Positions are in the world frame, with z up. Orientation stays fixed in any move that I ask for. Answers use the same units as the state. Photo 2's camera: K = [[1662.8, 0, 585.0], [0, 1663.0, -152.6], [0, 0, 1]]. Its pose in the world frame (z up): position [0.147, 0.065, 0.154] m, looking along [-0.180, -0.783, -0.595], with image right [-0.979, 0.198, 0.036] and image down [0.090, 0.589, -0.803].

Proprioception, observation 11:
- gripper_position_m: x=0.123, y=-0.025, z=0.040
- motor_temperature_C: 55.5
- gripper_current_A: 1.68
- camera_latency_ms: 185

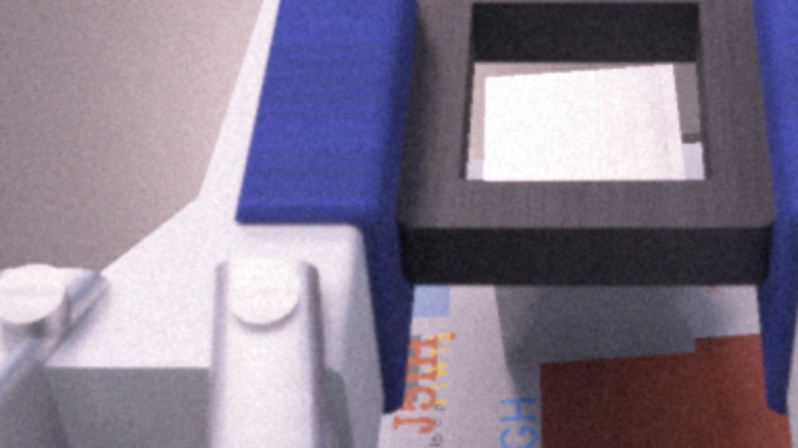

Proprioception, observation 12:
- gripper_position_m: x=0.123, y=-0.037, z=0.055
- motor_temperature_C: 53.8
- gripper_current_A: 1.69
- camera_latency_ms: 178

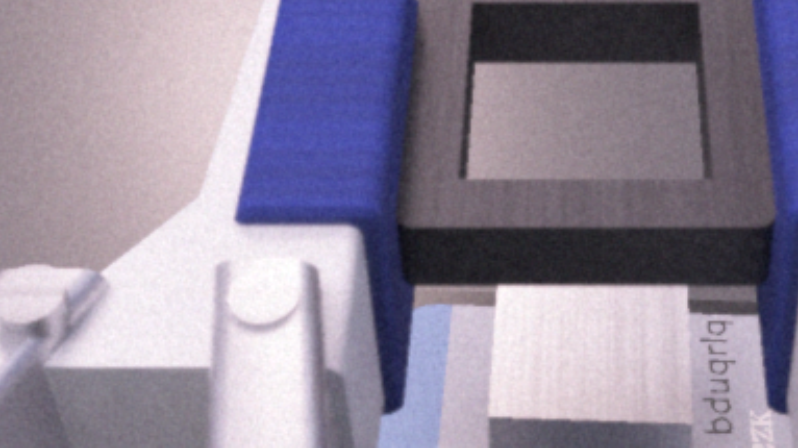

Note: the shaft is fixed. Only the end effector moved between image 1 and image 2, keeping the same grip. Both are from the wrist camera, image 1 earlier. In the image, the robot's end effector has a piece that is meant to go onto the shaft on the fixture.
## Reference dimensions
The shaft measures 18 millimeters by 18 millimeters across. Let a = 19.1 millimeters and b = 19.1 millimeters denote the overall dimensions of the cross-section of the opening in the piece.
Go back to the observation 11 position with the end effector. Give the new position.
x=0.123, y=-0.025, z=0.040
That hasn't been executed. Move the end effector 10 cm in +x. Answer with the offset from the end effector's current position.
x=0.100, y=0.000, z=0.000
